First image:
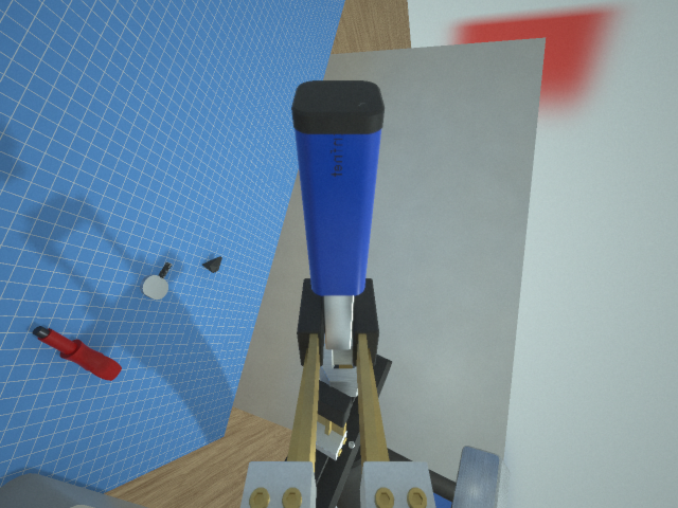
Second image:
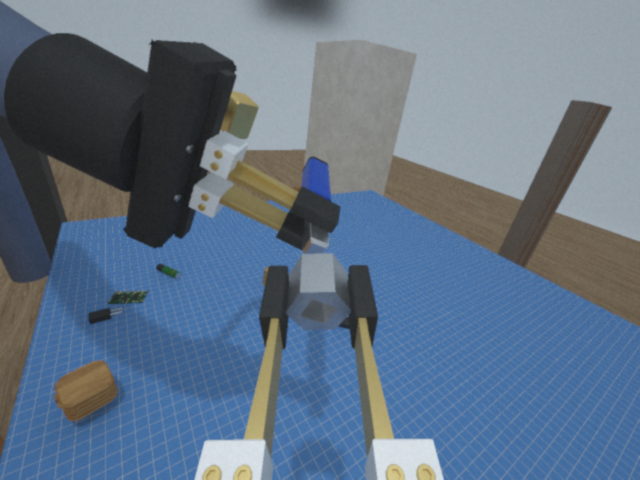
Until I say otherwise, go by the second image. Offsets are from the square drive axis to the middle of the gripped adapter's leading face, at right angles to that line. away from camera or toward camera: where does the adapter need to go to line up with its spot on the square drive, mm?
away from camera, 3 mm

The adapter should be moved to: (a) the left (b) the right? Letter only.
a
